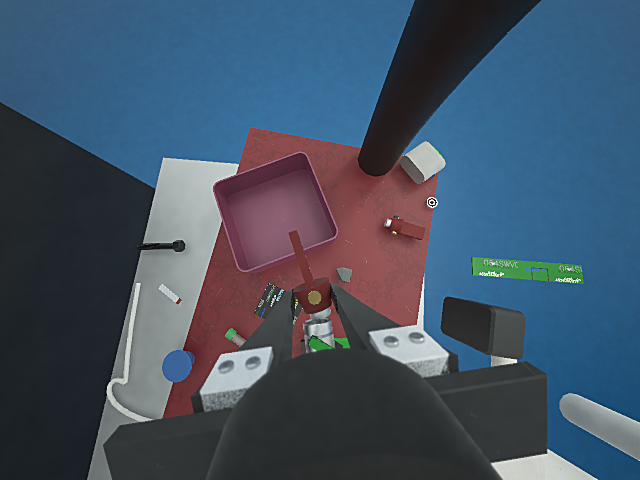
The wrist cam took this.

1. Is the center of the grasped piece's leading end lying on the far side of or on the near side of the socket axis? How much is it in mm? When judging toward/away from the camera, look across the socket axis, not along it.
Hard to tell from this view: probably between 3 mm to the near side and 9 mm to the far side. A closer look or another angle would help.
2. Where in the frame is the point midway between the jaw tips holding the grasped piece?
x=312, y=292
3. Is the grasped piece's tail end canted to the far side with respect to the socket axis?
no
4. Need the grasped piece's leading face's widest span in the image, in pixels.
20 px
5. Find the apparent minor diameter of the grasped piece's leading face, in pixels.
7 px
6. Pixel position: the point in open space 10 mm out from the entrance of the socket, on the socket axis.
x=314, y=306
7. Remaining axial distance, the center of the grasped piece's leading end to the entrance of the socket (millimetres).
2 mm
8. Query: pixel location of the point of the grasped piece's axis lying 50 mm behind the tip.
x=299, y=251
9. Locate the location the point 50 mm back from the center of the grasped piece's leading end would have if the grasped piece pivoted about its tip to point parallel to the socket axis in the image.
x=311, y=249
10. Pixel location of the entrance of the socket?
x=316, y=320
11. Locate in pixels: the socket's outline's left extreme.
x=305, y=322
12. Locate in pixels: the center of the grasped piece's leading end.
x=321, y=315
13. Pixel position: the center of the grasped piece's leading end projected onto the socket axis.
x=316, y=317
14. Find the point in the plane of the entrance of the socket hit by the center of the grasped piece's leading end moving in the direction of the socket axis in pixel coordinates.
x=321, y=318
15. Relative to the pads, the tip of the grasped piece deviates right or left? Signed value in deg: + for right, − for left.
11
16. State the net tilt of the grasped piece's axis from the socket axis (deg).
13 degrees
